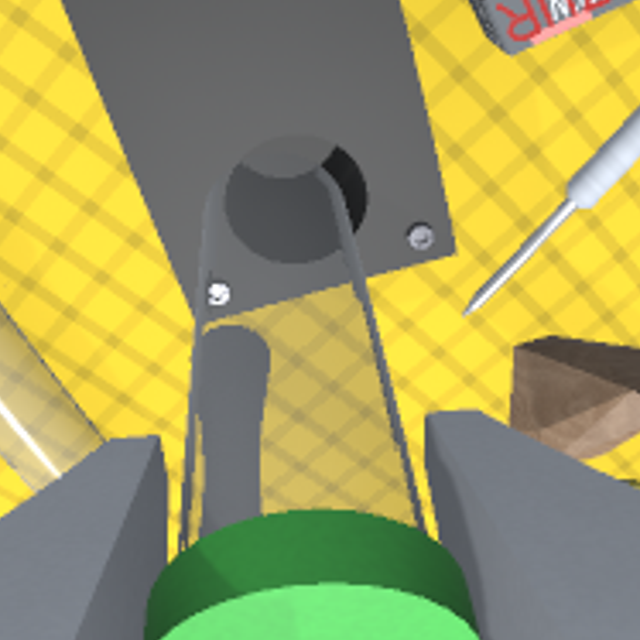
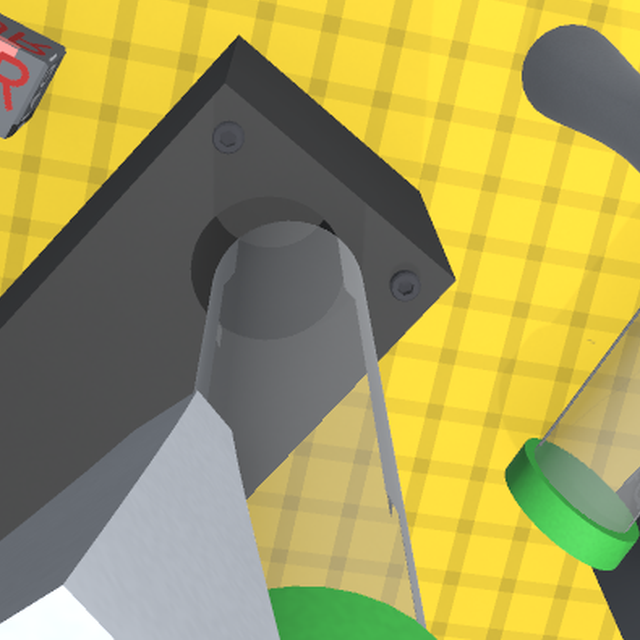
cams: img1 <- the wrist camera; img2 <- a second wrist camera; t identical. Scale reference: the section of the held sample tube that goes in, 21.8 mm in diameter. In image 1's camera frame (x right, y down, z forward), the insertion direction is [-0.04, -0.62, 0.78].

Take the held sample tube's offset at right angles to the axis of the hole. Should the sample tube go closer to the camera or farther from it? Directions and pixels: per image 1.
Closer

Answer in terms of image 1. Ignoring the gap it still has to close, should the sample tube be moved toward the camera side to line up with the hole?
Yes
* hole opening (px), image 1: (296, 201)
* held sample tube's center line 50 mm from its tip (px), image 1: (292, 420)
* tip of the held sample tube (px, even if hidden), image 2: (288, 289)

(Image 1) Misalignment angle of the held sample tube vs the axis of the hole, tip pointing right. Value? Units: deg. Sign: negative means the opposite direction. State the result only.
1

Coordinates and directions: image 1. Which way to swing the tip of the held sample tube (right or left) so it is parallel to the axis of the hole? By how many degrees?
left, 1 degree

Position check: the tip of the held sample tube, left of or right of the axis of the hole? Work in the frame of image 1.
left
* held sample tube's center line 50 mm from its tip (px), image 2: (289, 511)
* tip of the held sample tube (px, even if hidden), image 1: (274, 215)
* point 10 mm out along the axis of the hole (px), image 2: (266, 298)
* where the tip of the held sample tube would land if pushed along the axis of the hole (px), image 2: (288, 283)
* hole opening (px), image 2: (268, 269)

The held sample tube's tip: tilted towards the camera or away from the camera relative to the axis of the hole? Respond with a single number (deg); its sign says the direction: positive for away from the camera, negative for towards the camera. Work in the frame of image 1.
0
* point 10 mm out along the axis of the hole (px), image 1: (301, 229)
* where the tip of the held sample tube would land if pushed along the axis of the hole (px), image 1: (274, 209)

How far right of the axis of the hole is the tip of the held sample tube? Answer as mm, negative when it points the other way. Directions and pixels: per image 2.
3.0

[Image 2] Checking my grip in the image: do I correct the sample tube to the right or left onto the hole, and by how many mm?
Left, 3.0 mm
